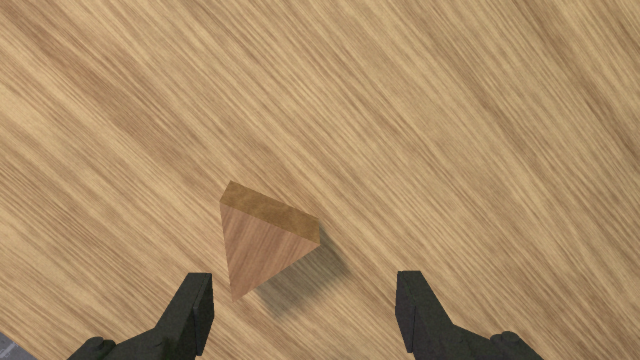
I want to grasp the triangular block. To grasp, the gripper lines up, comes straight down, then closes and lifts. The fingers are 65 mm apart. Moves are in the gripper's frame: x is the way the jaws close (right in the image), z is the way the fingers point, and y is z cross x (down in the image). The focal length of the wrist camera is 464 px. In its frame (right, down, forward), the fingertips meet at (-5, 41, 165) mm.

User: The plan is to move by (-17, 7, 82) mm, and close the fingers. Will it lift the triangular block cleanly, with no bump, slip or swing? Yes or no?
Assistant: Yes

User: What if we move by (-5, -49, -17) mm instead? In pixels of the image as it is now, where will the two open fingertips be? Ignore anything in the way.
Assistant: (175, 176) and (400, 176)

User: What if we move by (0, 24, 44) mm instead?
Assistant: (234, 290) and (375, 289)

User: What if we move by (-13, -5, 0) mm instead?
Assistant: (175, 282) and (360, 280)

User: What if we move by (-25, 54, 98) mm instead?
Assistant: (206, 288) and (317, 287)

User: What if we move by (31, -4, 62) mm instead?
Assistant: (302, 217) and (436, 217)

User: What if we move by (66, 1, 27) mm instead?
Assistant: (385, 261) and (539, 260)
